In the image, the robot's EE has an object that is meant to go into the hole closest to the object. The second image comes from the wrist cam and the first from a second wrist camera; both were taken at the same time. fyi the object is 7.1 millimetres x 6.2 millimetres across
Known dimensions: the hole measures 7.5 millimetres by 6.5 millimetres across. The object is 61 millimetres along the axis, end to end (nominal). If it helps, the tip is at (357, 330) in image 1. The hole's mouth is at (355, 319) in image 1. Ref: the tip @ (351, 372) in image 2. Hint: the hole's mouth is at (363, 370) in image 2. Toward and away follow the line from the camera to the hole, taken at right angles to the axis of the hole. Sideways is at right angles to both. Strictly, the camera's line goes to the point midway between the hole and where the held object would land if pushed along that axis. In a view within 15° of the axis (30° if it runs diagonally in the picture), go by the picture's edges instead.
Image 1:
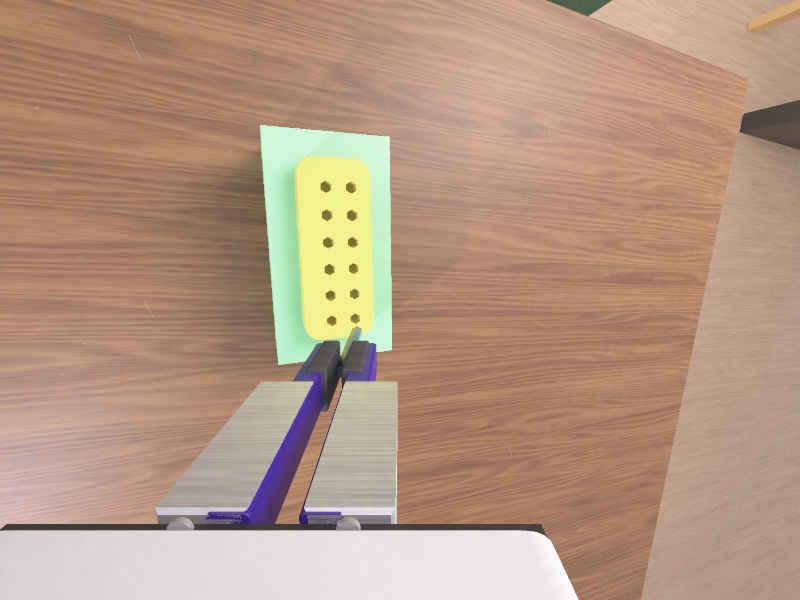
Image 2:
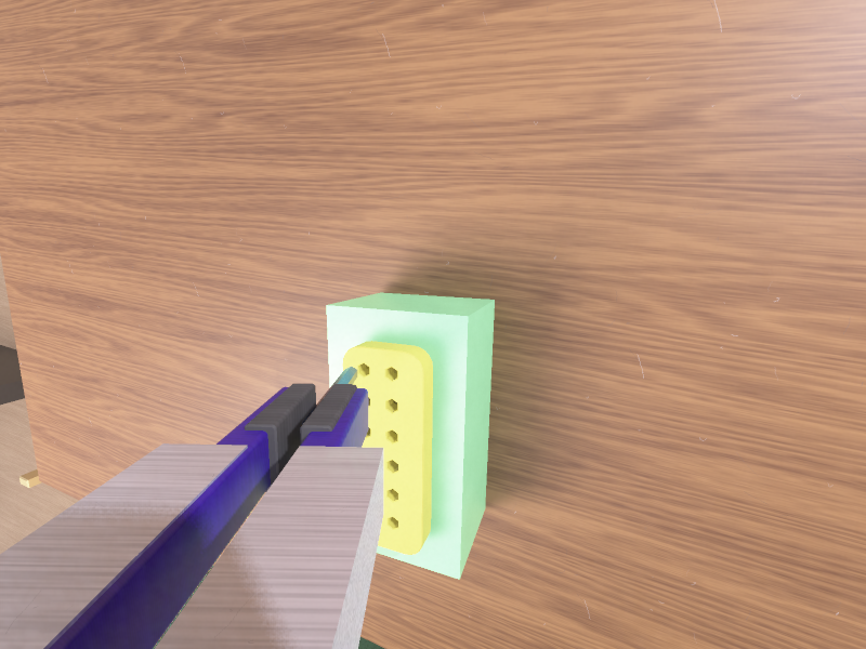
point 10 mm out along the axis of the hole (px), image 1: (359, 322)
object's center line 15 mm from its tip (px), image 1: (354, 338)
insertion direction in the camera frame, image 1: [-0.35, -0.18, 0.92]
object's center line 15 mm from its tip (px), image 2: (344, 382)
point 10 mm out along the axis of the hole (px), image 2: (353, 376)
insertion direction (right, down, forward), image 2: [0.35, -0.19, 0.92]
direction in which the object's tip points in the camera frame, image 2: [0.00, -0.16, 0.99]
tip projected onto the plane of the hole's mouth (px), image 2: (368, 363)
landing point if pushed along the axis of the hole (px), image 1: (351, 325)
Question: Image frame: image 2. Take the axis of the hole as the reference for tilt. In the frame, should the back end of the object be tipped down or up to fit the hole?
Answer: up
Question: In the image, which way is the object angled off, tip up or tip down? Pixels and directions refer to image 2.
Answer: Tip up
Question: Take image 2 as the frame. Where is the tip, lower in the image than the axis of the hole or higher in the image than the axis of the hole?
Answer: higher
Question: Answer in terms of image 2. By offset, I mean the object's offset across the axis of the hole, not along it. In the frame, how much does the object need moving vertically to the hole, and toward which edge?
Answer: 1.8 mm, toward the bottom edge
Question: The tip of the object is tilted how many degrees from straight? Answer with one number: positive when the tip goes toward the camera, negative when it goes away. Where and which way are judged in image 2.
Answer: -19°
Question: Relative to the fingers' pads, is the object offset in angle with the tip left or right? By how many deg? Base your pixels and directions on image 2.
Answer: 0°
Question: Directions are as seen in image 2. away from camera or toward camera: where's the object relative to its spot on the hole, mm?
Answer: toward camera, 4.5 mm
